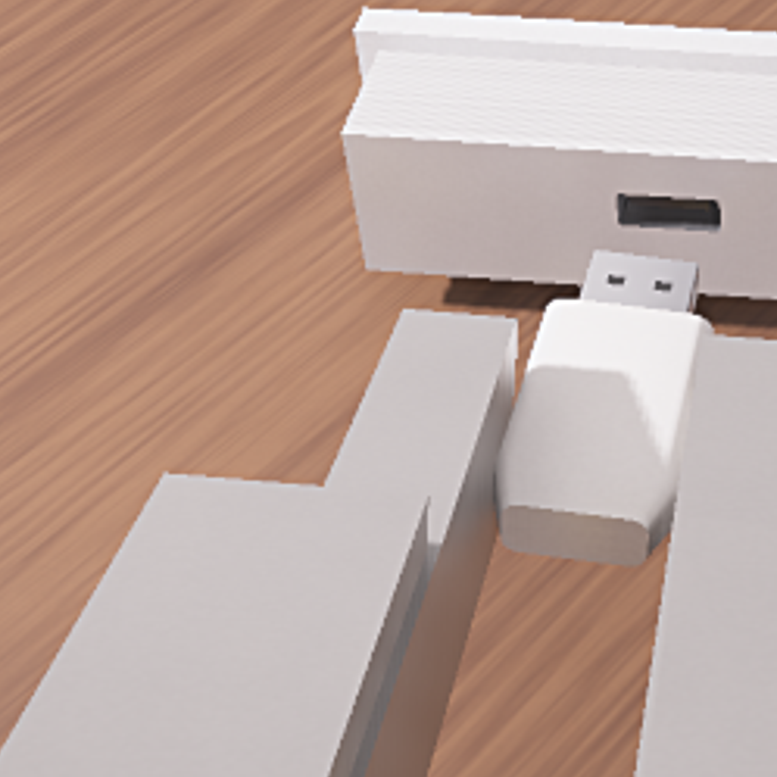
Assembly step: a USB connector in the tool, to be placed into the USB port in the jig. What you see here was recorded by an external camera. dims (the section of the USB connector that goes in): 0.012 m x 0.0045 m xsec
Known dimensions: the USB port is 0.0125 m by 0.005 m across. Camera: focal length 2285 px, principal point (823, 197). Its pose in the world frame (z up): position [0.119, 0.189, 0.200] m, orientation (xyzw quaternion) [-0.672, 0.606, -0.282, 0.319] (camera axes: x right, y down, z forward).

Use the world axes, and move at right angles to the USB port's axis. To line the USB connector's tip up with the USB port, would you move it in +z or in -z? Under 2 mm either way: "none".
-z

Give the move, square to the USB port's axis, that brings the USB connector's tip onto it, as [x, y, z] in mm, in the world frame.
[0.0, 0.1, -3.8]

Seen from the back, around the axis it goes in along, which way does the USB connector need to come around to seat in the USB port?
Counterclockwise

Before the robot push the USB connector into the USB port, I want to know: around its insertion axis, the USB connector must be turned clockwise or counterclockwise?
Counterclockwise

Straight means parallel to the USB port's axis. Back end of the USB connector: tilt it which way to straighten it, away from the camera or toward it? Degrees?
Away from the camera, 8°

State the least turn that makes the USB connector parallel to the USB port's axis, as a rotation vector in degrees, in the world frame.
[0, -8, -2]

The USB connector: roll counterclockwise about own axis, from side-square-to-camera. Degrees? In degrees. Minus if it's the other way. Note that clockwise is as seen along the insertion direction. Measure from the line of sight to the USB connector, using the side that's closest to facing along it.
9

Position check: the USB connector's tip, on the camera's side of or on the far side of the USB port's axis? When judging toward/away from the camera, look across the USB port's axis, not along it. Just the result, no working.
Camera's side

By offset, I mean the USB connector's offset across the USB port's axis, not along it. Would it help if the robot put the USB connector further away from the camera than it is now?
Yes

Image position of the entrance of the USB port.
(668, 213)

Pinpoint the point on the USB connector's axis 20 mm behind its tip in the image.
(617, 376)

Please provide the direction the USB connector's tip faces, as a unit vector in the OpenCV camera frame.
[0.08, -0.52, 0.85]

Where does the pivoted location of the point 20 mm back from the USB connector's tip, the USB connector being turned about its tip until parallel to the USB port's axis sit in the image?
(613, 396)

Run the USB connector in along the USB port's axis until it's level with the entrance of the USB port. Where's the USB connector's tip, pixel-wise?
(668, 188)
